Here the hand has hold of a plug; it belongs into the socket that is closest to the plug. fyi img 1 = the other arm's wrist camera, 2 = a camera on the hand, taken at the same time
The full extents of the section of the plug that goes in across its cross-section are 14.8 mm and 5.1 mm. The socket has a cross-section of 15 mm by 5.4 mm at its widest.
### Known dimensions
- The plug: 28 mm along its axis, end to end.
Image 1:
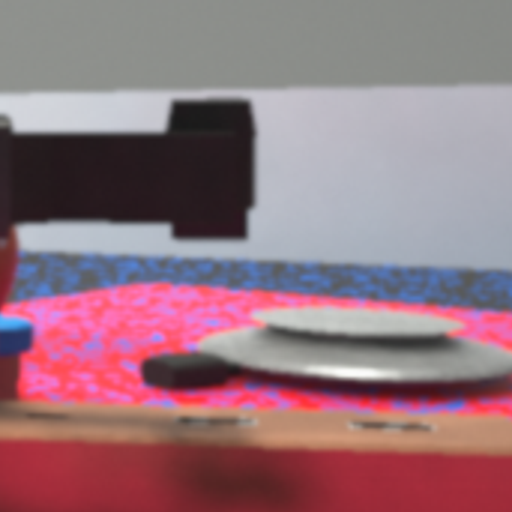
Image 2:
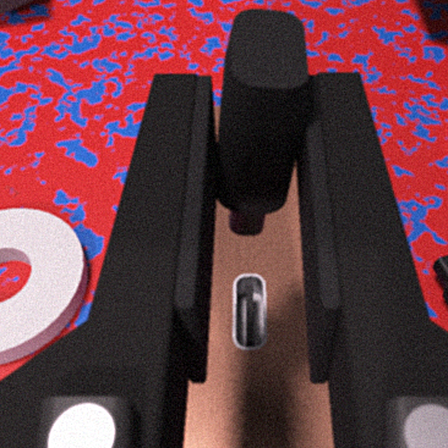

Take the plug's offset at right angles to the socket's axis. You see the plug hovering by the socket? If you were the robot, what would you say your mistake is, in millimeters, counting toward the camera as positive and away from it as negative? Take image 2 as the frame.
+1.2 mm

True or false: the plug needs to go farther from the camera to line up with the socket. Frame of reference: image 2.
True

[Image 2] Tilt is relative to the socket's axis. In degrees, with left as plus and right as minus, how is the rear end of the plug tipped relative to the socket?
-6°
